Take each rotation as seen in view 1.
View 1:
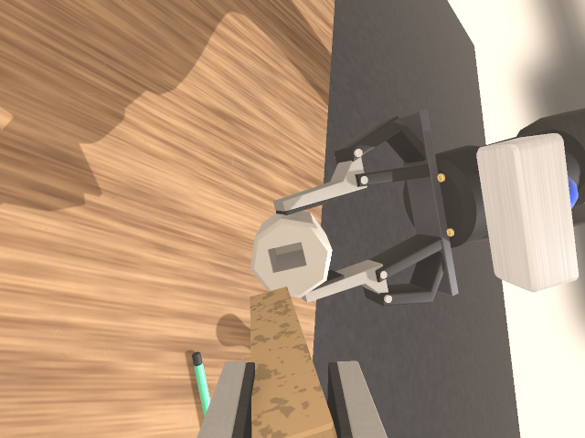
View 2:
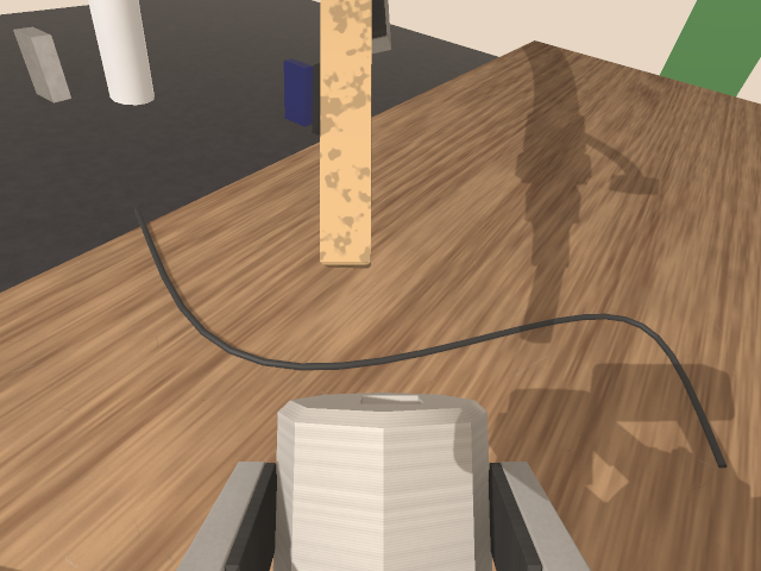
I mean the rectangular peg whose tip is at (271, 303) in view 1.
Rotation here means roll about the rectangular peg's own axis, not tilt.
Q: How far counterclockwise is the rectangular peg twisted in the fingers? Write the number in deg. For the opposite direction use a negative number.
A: 14
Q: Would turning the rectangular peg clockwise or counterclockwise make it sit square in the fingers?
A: clockwise
